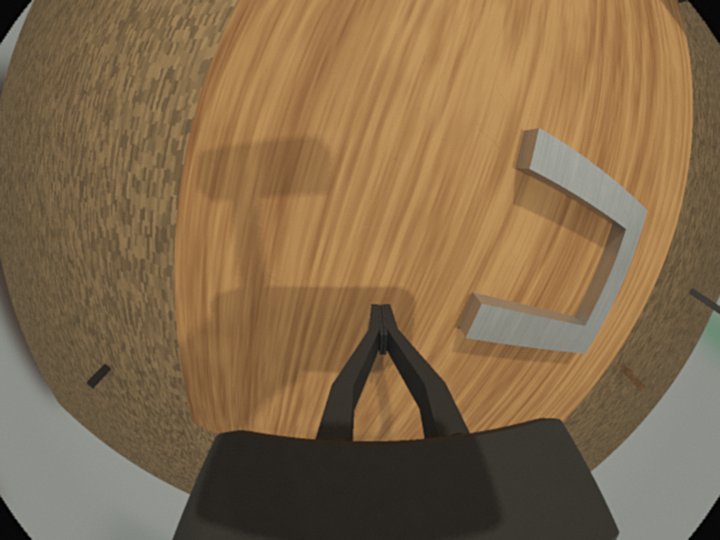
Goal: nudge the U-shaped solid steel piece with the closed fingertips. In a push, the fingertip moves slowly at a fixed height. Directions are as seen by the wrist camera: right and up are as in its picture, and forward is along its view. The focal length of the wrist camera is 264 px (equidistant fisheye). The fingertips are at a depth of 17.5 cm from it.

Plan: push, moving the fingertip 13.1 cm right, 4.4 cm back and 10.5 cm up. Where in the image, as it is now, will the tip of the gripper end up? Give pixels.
(569, 161)

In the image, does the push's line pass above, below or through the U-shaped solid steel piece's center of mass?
Above it

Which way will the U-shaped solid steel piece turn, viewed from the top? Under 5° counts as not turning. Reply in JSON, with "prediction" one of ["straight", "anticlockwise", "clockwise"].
{"prediction": "clockwise"}
